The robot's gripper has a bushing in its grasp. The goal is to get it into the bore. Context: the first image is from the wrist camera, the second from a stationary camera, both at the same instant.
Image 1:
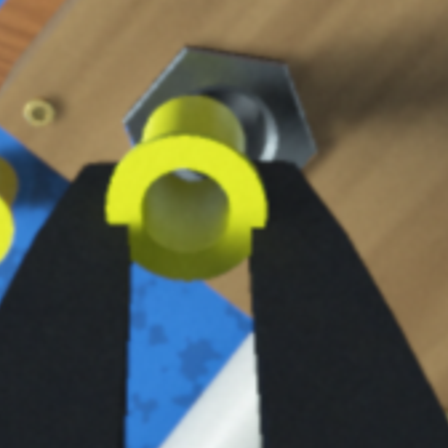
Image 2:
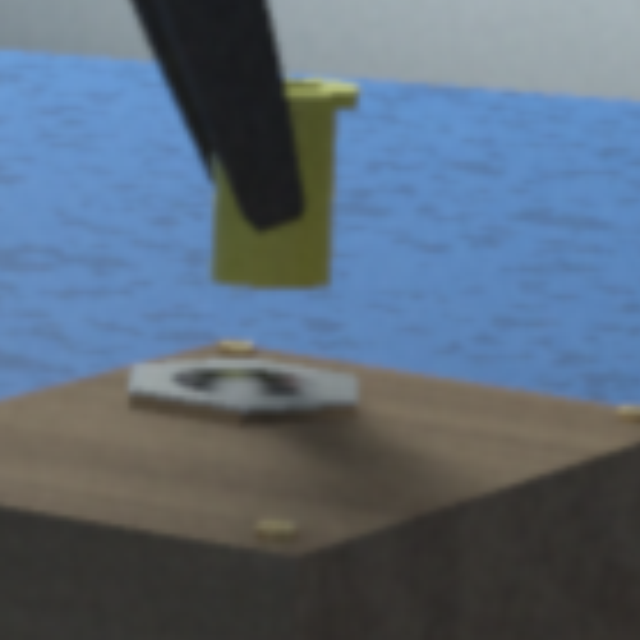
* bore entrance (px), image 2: (244,381)
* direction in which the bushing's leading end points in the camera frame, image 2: [-0.06, 0.99, 0.11]
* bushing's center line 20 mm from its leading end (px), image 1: (186,206)
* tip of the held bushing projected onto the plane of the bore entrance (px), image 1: (193,118)
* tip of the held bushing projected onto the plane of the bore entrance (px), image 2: (265,375)
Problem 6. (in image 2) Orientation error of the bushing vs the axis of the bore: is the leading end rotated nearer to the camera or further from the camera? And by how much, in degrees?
nearer, 3°
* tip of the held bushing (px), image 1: (193,143)
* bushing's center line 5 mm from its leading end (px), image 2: (272,235)
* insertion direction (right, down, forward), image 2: [-0.08, 0.98, 0.15]
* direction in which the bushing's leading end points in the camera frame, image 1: [0.11, -0.29, 0.95]
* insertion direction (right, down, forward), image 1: [0.06, -0.28, 0.96]
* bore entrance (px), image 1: (220,138)
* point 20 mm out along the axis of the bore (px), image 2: (254,195)
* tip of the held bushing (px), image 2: (270,281)
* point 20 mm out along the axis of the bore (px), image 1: (225,194)
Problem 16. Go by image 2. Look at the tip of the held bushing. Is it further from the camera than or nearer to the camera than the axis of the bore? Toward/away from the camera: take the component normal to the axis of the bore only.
further
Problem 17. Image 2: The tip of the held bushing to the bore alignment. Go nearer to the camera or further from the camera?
nearer
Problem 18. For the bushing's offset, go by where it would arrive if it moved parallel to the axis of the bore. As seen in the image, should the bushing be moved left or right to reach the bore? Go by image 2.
Left
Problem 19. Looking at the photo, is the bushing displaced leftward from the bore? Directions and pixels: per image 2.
No
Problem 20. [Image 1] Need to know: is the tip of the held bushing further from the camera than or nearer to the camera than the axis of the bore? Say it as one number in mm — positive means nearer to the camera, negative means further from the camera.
3.1
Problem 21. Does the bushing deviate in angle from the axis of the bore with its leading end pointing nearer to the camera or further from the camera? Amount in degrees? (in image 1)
0°
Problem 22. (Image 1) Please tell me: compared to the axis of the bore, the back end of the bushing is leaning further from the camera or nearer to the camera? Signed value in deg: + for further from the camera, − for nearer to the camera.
0
